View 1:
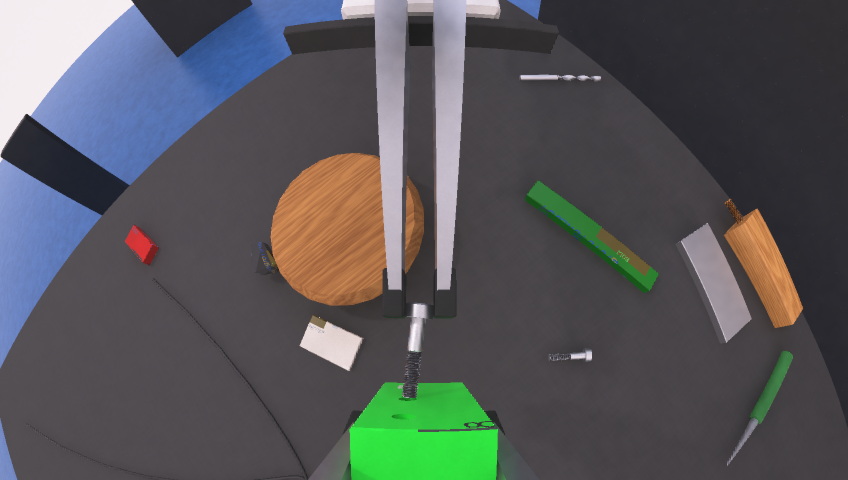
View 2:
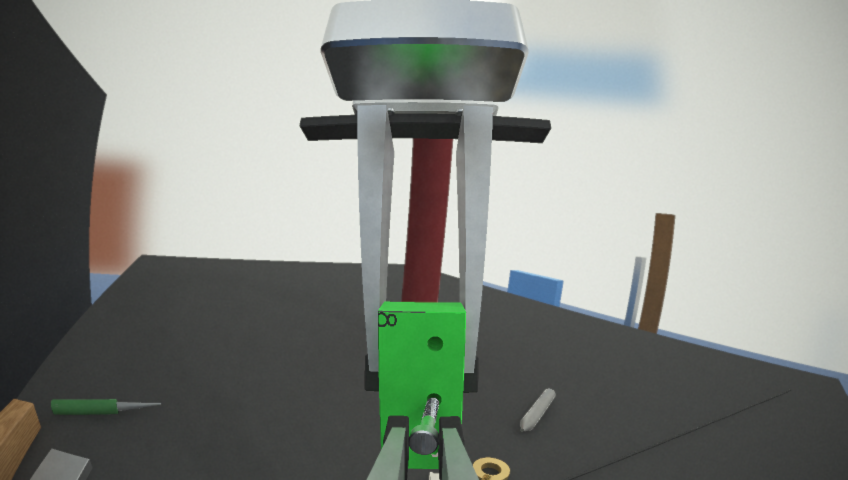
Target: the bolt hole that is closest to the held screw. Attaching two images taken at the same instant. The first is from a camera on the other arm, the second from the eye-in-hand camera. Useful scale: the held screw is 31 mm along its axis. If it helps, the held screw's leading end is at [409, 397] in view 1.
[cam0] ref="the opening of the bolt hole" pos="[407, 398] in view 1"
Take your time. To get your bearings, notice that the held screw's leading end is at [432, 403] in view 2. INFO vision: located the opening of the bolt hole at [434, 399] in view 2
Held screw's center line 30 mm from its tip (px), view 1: [420, 306]
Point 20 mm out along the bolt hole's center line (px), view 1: [407, 337]
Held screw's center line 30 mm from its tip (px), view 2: [423, 442]
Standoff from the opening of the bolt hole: 0 mm
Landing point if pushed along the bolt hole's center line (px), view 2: [432, 402]
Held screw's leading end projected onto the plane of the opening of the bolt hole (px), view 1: [409, 398]
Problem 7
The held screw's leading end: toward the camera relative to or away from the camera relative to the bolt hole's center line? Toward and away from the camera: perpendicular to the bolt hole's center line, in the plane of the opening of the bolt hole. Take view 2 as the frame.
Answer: Away
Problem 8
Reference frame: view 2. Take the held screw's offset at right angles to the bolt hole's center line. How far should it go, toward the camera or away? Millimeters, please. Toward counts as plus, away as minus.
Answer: +1 mm
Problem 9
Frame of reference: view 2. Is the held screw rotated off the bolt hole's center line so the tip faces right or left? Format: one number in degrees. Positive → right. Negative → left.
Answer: 7
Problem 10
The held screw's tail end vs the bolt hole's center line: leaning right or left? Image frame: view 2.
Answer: Left
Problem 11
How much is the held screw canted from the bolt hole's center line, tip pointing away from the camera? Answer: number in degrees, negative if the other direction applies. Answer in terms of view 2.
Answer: 1
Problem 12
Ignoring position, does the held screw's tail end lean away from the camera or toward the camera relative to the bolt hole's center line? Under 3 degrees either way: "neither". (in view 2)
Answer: neither
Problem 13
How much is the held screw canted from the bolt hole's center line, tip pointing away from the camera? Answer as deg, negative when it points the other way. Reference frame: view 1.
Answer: 0
